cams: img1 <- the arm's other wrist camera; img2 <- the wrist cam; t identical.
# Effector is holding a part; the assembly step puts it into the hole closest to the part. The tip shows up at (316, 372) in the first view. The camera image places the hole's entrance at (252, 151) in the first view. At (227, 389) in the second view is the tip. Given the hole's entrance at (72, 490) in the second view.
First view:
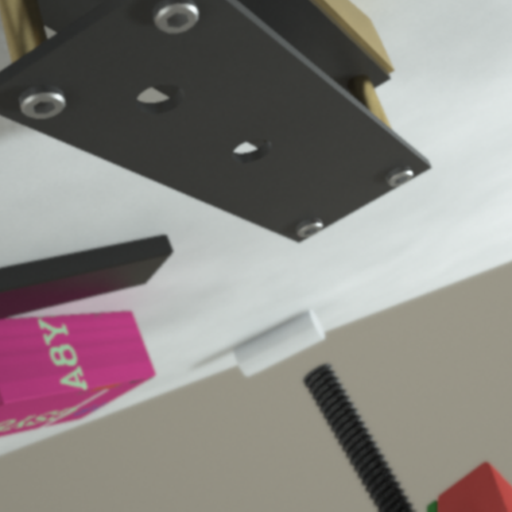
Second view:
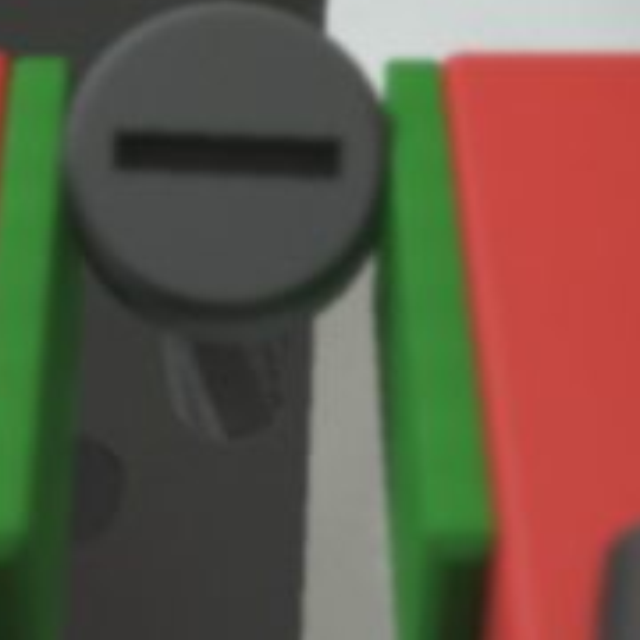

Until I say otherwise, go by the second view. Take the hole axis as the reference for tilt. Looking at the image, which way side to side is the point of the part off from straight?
Right
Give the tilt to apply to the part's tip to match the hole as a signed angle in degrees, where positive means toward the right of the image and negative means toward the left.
-9.8°
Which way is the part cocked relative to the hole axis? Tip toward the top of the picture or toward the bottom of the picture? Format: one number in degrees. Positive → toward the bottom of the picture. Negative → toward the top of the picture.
3.0
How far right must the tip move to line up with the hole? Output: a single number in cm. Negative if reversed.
-0.28
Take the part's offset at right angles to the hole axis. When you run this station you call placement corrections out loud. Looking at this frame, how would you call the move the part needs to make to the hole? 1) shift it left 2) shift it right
1
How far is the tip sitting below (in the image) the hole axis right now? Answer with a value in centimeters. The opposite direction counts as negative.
-0.11
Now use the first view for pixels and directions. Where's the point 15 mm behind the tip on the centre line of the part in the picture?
(368, 461)
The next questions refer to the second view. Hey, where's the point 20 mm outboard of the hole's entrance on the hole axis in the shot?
(113, 454)
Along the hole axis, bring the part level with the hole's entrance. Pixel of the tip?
(119, 472)
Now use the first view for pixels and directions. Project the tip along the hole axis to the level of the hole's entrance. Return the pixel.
(242, 161)
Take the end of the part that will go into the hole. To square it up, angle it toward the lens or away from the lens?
Toward the lens
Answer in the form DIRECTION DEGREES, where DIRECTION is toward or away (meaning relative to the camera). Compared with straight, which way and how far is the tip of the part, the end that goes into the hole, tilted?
away 1.8
